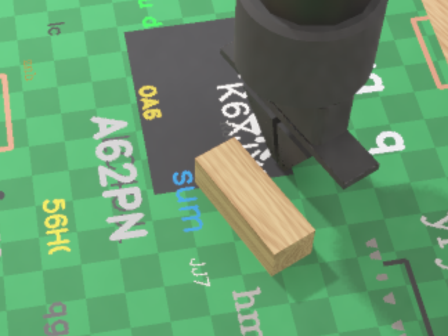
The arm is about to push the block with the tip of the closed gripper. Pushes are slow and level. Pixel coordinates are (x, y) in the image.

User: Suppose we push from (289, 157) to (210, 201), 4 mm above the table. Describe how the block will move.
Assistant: It slides, and turns counterclockwise by about 45° (seen from above).
